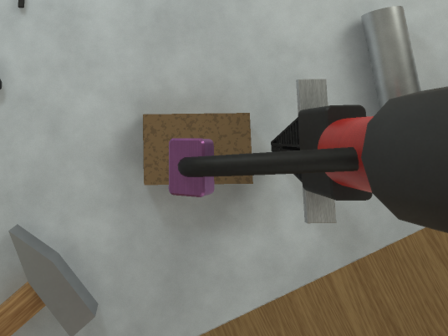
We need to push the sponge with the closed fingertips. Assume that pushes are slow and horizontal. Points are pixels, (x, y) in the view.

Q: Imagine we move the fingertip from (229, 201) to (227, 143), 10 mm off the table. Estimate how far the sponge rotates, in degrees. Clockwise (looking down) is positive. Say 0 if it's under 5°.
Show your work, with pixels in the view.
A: In the view, it goes mostly up.
The center of mass is at (195, 148).
The push's line passes right of the center of mass.
Pushing up, right of the center of mass, turns it counterclockwise.
Answer: -34
